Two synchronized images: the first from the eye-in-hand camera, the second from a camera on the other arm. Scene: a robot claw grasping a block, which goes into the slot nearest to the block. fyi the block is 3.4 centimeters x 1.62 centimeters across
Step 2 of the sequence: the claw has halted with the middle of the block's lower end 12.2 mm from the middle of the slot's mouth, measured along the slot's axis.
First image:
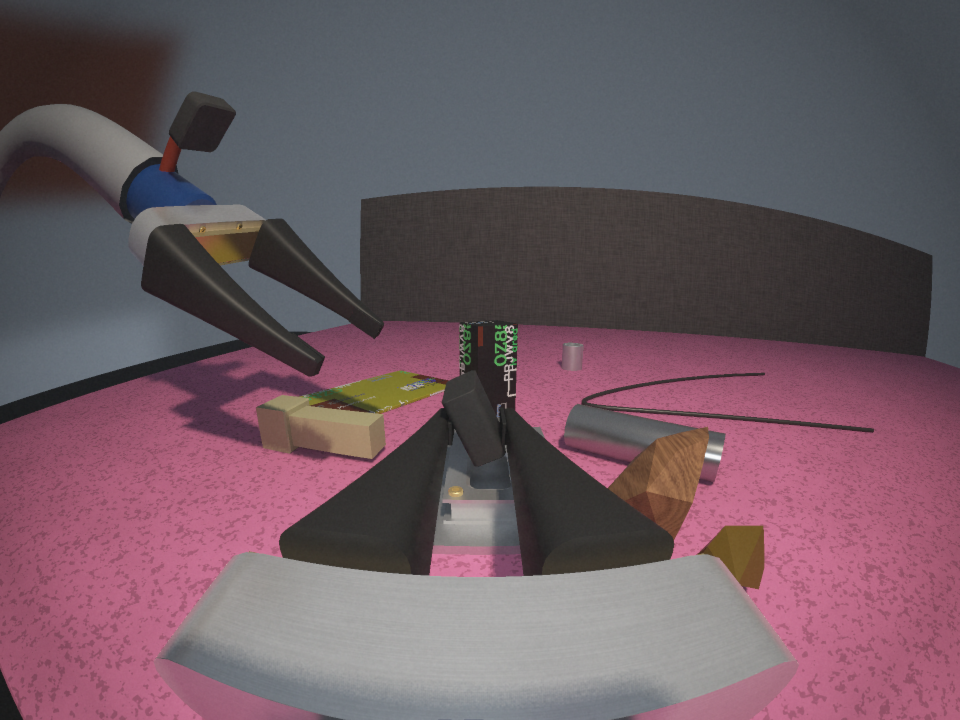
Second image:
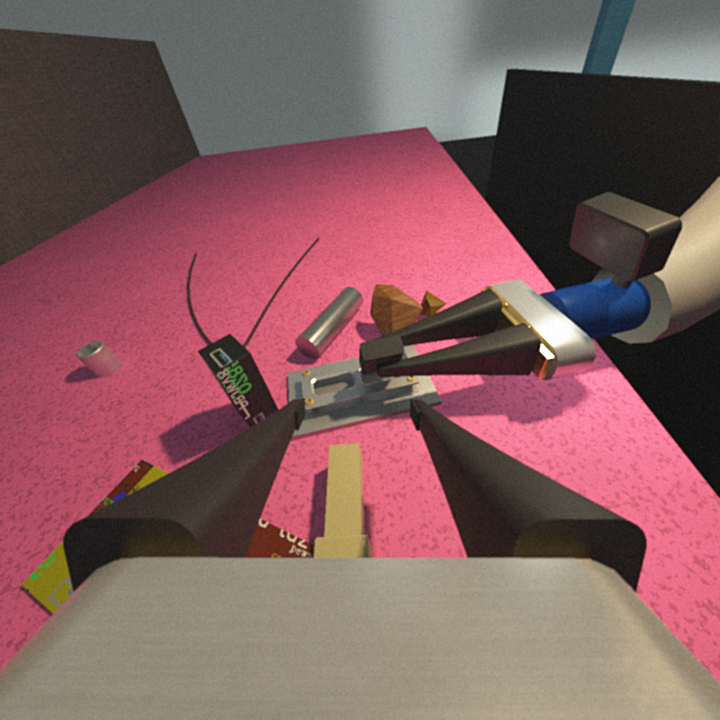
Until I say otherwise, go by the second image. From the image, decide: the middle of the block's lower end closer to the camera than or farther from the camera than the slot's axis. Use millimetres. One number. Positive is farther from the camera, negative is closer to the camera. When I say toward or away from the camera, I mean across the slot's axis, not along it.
-0.7

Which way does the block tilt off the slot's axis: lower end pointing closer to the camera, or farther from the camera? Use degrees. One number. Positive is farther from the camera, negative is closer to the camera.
24

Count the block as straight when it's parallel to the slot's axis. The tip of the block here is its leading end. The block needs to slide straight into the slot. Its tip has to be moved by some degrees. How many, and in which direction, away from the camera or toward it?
24 degrees, toward the camera.

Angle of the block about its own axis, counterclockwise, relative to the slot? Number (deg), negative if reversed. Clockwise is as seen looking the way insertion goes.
0
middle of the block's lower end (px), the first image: (489, 445)
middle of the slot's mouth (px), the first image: (489, 468)
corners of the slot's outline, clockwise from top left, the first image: (470, 452), (506, 452), (512, 487), (469, 487)
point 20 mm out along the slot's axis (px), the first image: (490, 432)
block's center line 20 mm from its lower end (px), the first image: (472, 411)
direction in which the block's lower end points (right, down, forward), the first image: [0.41, 0.89, 0.22]
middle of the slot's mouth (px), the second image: (380, 372)
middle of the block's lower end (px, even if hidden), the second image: (378, 363)
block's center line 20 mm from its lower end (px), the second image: (380, 354)
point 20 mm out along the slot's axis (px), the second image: (379, 356)
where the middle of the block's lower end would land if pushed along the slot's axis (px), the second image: (379, 372)
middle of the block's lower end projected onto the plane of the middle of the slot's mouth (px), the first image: (488, 467)

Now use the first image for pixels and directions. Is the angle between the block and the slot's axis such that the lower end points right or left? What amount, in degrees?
24 deg right

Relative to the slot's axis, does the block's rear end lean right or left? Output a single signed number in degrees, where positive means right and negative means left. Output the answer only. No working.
-24
